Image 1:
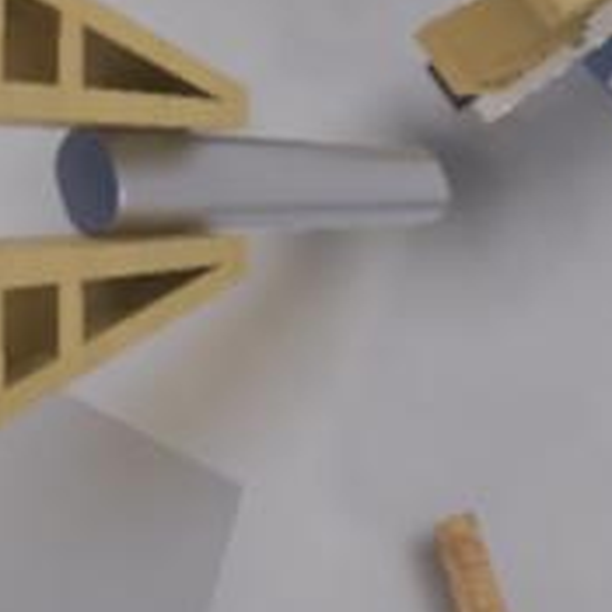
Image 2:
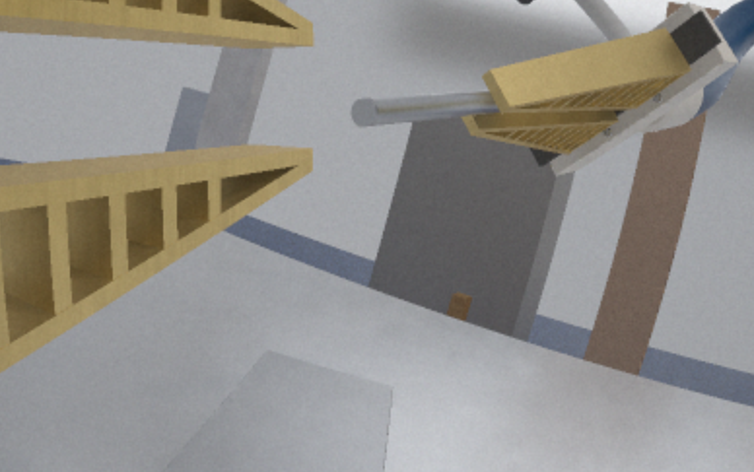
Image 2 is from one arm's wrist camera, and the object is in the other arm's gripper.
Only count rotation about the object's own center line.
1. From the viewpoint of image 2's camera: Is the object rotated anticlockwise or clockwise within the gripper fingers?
Clockwise
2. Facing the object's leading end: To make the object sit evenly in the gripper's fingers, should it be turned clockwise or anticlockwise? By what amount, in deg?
Anticlockwise, 25°
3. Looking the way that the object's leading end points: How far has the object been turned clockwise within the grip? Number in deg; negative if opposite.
-25
